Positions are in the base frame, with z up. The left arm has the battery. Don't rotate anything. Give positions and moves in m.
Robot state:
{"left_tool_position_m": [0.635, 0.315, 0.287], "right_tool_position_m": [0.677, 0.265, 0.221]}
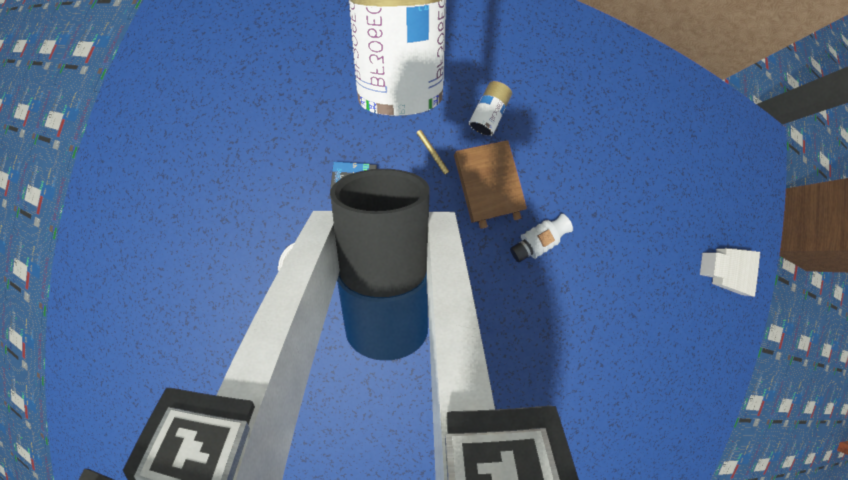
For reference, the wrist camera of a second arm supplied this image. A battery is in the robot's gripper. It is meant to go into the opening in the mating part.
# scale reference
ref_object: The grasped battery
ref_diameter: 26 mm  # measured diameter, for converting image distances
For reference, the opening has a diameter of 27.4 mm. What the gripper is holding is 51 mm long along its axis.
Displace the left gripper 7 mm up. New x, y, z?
[0.635, 0.315, 0.294]
